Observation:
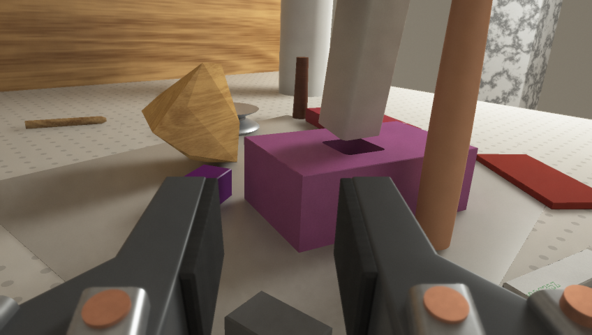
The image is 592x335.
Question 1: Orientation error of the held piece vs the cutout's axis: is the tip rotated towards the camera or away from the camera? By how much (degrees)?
away, 8.4 degrees

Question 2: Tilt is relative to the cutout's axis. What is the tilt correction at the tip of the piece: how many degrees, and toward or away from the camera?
8.4° toward the camera

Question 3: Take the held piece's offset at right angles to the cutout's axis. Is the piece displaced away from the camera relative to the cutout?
Yes

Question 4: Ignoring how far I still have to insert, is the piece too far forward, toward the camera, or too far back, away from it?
It's too far back.

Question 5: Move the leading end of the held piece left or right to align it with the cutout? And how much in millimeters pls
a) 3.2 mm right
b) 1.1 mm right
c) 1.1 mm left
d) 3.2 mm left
a

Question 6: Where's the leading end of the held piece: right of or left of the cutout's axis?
left

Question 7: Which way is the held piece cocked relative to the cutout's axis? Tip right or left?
left

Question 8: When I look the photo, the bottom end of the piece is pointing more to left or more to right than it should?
left

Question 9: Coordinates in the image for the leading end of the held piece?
(348, 128)

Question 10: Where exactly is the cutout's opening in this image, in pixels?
(352, 145)

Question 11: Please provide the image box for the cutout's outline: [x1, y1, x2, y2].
[319, 137, 387, 155]

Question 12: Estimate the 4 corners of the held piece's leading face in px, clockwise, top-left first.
(316, 121), (353, 116), (381, 135), (343, 141)

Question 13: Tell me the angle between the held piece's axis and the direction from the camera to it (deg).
67.6 degrees

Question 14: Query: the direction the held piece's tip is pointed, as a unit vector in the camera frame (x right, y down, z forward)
[-0.11, 0.87, 0.48]

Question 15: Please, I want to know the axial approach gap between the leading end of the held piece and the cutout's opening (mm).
8.8 mm

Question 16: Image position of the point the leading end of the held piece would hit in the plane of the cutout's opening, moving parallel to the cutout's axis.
(347, 143)

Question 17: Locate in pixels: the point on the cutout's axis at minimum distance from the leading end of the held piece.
(354, 130)
